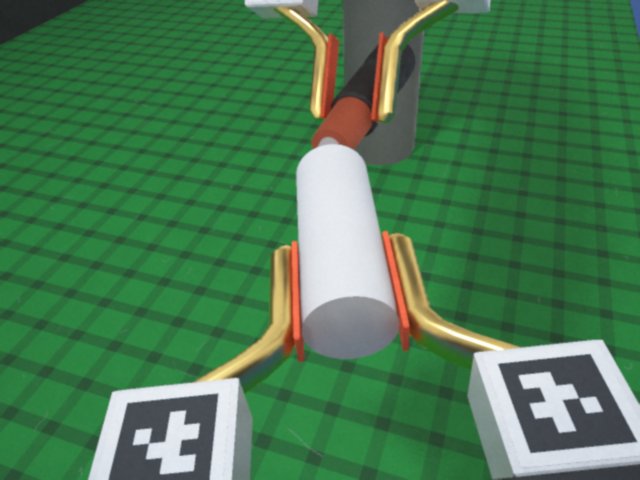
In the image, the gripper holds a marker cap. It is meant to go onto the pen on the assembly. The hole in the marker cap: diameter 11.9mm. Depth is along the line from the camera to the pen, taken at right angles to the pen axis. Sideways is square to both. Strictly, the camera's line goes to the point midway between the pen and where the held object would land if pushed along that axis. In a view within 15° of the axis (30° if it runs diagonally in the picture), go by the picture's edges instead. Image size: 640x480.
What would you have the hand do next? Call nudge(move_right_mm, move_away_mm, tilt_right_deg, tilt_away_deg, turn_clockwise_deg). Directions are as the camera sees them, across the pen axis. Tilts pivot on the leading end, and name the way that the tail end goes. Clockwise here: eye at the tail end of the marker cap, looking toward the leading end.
nudge(-3.8, 7.5, -22, 15, 0)
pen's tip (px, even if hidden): (313, 170)
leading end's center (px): (331, 174)
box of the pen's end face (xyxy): [306, 164, 319, 176]
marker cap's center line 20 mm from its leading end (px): (338, 234)
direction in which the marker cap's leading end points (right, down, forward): [-0.06, -0.65, 0.75]
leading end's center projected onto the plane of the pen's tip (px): (341, 160)
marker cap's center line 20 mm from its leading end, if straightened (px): (292, 232)
